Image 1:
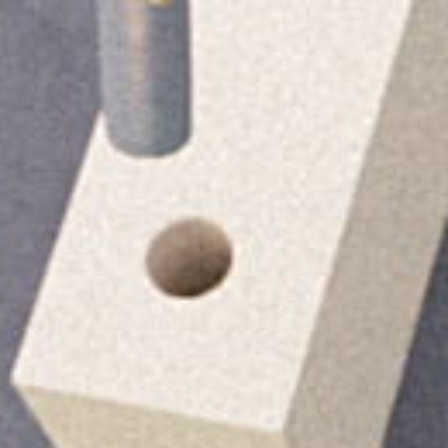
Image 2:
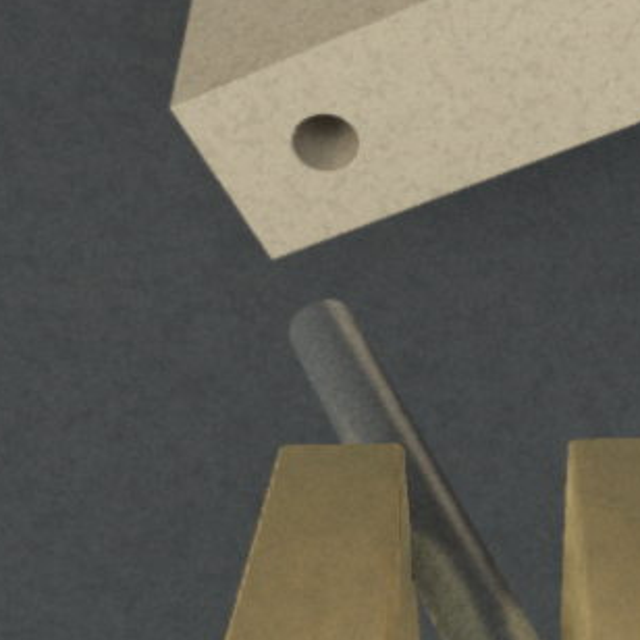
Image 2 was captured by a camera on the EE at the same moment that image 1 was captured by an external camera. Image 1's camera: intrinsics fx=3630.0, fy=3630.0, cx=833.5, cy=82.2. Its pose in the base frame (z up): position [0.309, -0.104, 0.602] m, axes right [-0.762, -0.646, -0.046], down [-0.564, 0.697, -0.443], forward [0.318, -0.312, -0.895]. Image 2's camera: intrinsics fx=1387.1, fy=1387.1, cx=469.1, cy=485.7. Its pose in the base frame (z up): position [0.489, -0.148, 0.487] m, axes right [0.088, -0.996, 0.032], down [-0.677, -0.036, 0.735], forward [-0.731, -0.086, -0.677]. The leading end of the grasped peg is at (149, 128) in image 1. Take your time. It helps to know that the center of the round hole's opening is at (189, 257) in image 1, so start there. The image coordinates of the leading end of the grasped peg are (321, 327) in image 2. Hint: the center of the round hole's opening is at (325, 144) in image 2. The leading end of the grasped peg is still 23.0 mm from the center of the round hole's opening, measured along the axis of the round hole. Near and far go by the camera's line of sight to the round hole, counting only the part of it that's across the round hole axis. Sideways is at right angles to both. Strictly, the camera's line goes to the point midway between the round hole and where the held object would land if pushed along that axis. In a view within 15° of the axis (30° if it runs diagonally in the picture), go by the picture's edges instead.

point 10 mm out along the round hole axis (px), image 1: (158, 196)
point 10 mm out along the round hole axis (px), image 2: (321, 208)
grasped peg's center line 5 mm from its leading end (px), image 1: (147, 72)
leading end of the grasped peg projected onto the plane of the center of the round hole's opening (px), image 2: (331, 168)

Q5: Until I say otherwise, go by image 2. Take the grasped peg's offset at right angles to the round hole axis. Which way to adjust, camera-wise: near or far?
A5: Near.

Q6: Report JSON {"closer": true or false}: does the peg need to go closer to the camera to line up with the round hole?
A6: {"closer": true}
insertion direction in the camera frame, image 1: [0.05, 0.44, 0.90]

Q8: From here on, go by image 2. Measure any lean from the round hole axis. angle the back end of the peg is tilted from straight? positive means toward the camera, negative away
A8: +6°

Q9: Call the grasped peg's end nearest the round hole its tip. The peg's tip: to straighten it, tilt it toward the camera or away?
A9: Toward, by 6°.
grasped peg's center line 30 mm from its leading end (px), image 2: (453, 572)

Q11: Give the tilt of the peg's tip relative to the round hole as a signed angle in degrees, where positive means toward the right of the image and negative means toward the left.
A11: -20°

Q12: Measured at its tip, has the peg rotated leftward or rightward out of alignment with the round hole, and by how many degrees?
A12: Leftward, 20°
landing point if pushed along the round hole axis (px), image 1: (222, 273)
